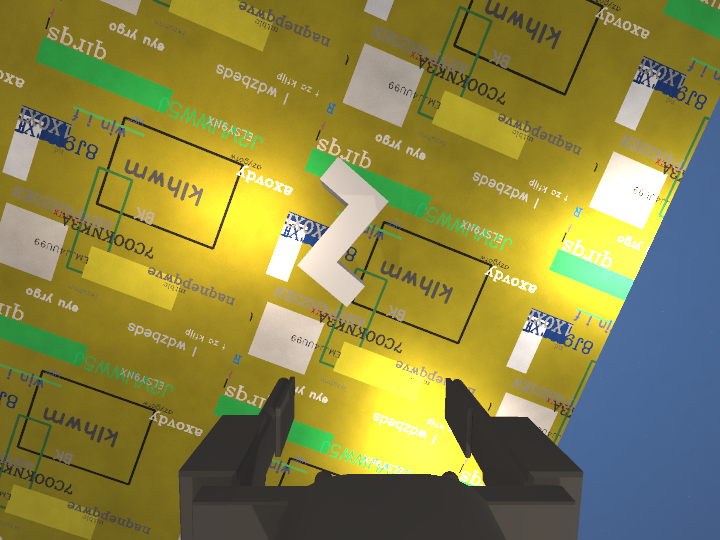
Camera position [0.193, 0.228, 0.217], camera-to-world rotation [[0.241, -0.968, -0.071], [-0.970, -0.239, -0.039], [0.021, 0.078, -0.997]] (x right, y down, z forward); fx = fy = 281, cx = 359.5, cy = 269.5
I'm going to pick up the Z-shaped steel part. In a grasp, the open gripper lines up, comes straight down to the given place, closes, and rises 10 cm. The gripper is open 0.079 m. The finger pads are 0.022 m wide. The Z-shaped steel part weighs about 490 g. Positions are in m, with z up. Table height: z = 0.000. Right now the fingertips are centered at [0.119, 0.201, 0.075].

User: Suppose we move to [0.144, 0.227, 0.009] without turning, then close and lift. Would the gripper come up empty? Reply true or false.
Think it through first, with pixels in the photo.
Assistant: Open fingertips: [288, 310] and [393, 311]
Their height above the table: 0.009 m
Way in: clear.
The fingers overlap it by 0.018 m from their tips.
They only catch its edge, so the first finger pushes it aside.
Answer: true
